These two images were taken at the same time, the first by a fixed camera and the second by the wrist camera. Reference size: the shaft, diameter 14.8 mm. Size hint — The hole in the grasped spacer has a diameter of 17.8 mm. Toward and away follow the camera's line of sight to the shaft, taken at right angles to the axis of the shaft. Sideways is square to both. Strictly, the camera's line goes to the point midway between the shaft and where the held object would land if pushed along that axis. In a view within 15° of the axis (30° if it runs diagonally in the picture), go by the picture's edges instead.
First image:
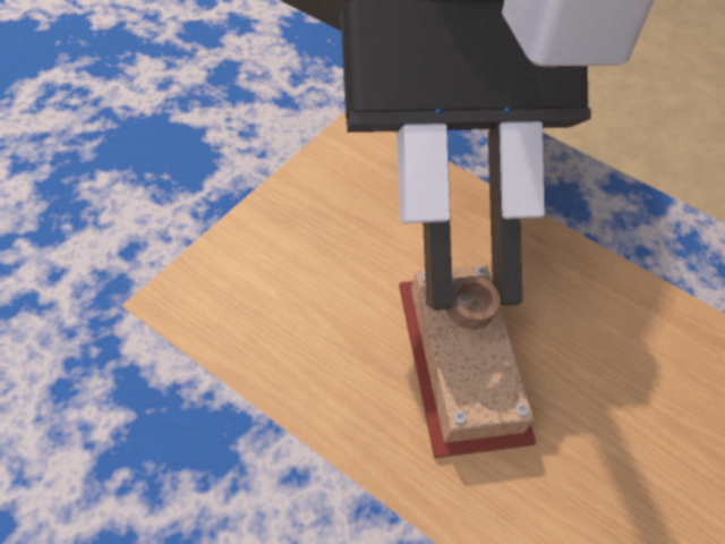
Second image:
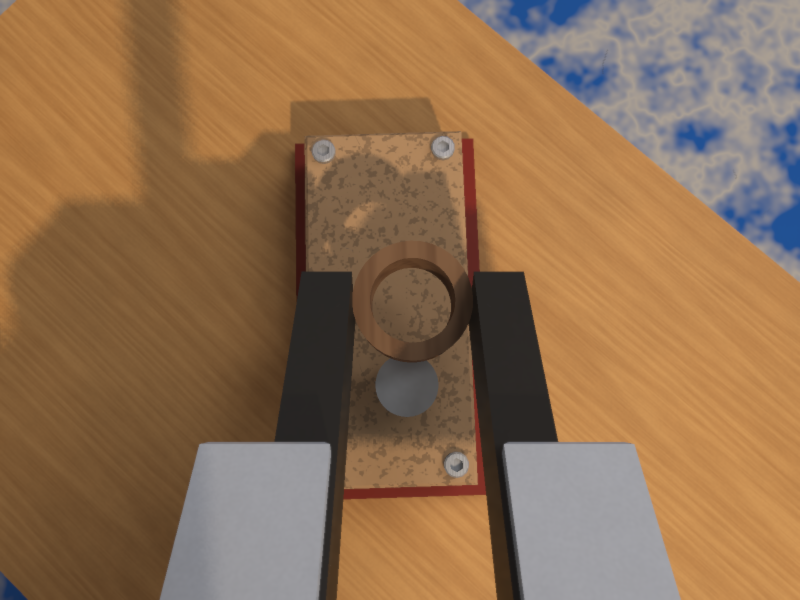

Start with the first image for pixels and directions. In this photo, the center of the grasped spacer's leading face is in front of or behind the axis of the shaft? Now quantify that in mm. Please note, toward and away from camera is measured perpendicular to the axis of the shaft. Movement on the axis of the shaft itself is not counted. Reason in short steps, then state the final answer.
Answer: Leading end at [470, 308], shaft at [461, 288]
Gap along the axis ≈ 8.6 mm
Pushed straight on, it lands at [466, 316]
Its miss has a component of 24.3 px toward the viewer
Scale that way ≈ 1.56 px/mm
Offset = 24.3 / 1.56 = 15.6 mm
Answer: 15.6 mm in front
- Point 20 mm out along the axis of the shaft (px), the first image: [469, 267]
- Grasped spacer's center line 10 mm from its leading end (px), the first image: [474, 298]
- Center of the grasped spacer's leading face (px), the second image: [411, 306]
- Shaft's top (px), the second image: [406, 384]
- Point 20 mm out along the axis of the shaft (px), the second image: [408, 384]
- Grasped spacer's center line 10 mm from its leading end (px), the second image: [412, 300]
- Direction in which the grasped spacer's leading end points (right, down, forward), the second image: [0.00, 0.14, 0.99]
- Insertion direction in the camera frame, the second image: [0.00, 0.14, 0.99]
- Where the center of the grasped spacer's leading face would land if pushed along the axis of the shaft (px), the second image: [411, 311]
